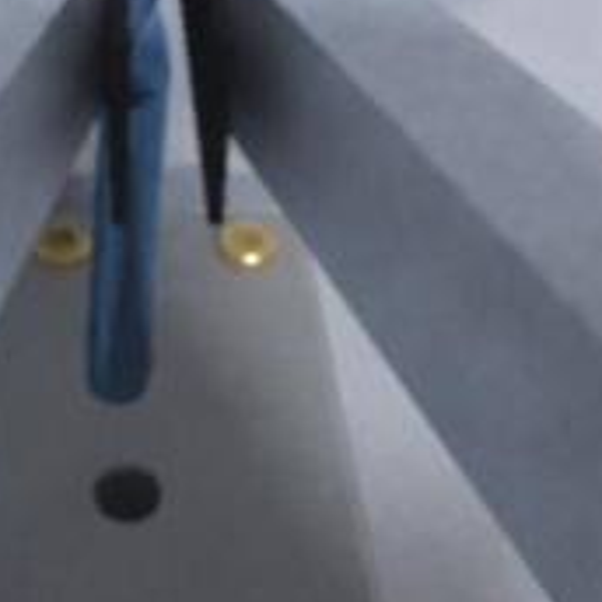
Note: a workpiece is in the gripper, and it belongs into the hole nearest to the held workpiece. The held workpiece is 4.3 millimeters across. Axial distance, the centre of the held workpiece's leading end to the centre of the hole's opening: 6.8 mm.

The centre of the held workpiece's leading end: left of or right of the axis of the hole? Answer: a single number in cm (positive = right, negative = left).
-0.1
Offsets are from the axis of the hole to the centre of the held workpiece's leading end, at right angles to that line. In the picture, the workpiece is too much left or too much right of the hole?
Too much left
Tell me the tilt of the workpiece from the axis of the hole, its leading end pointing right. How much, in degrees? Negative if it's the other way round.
-1
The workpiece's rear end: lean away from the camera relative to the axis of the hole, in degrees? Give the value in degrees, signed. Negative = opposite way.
-2
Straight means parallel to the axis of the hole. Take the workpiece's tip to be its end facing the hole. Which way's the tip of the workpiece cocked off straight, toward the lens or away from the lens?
Away
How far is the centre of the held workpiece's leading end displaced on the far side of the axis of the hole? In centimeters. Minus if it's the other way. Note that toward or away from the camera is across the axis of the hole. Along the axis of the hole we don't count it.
+0.3
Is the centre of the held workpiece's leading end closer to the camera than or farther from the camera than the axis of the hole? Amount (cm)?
farther, 0.3 cm
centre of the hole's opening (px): (126, 492)
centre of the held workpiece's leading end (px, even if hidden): (117, 382)
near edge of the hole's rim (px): (126, 523)
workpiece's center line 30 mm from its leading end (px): (137, 29)
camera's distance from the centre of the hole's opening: 11.2 cm
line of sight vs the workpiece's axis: 39°
